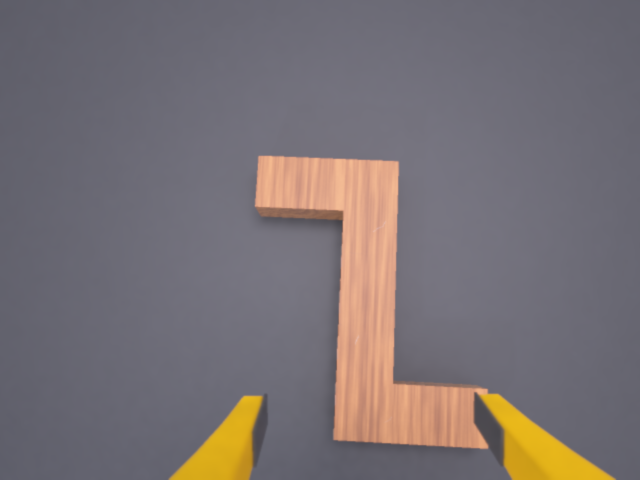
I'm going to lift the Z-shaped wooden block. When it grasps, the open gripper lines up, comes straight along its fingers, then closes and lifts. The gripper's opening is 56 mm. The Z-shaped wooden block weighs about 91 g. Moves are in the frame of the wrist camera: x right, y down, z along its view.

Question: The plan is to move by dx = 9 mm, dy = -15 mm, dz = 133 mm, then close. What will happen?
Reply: It's held firmly, and lifts cleanly.
